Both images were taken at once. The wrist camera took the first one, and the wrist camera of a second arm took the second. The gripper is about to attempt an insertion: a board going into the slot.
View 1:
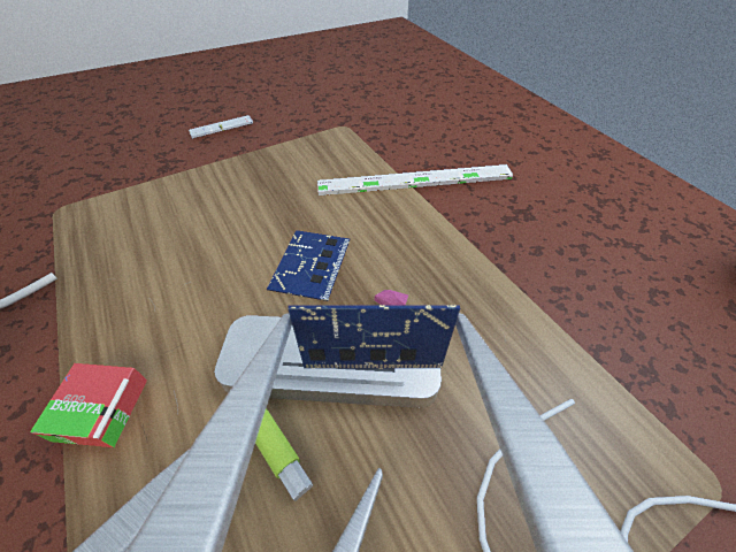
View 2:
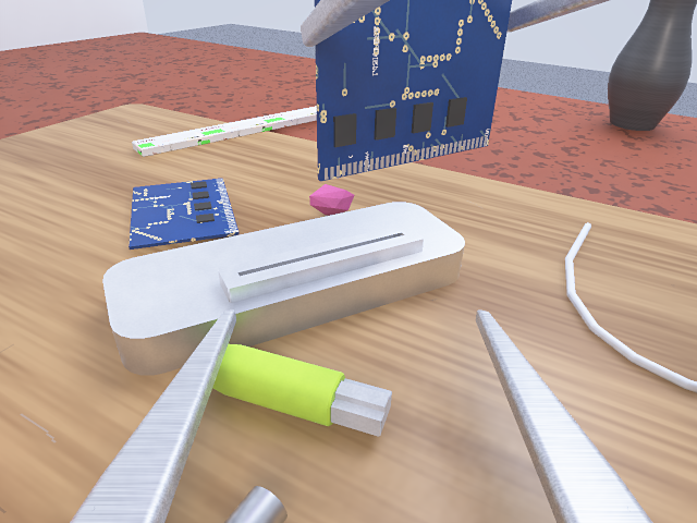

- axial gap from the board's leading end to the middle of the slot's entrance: 39 mm
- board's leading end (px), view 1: (372, 367)
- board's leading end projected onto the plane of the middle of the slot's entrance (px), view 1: (372, 398)
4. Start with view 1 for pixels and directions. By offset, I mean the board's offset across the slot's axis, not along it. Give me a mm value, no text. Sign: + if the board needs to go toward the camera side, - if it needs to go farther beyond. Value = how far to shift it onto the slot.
-21
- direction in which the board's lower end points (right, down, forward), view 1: [0.00, 0.66, 0.75]
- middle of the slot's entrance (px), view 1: (338, 367)
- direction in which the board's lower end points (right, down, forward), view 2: [-0.01, 0.85, 0.52]
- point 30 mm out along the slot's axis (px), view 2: (326, 178)
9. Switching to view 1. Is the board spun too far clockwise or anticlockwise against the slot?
anticlockwise
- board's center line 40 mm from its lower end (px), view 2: (421, 26)
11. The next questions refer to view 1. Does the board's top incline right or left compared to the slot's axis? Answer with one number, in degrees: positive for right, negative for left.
0
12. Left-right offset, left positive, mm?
-19 mm
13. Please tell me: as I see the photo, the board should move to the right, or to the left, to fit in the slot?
To the left
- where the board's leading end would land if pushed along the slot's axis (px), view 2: (401, 262)
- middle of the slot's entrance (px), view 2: (326, 252)
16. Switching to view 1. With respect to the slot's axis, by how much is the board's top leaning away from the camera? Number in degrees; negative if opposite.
1
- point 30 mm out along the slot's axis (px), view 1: (334, 342)
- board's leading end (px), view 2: (410, 161)
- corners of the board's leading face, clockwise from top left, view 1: (306, 365), (438, 365), (439, 368), (306, 368)
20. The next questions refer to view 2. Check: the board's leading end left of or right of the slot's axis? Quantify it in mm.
right, 28 mm
